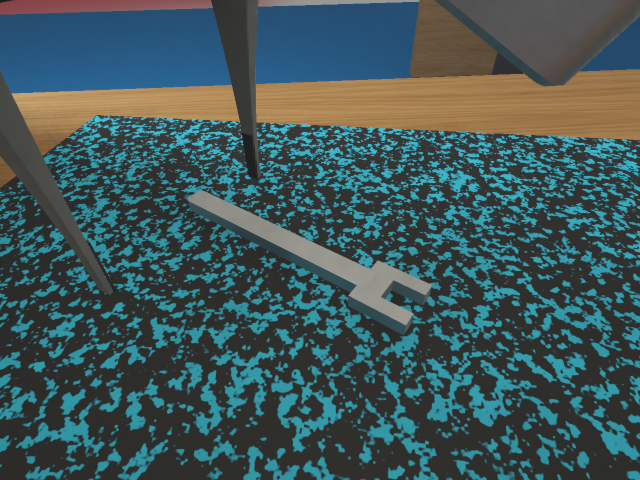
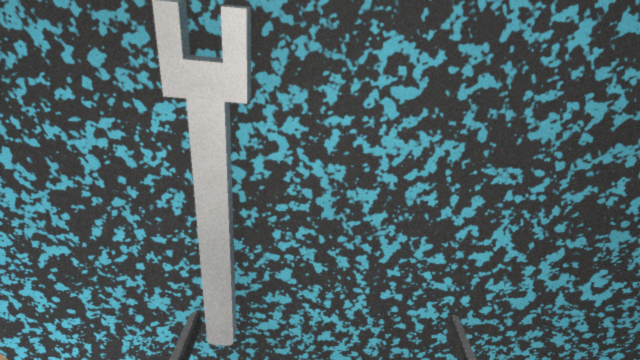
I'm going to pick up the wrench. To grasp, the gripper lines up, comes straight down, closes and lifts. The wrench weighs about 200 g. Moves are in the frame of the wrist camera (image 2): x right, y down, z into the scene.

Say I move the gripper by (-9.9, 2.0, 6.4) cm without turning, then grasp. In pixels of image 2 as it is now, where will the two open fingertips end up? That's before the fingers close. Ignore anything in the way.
(55, 311) and (224, 312)

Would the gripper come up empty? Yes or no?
Yes
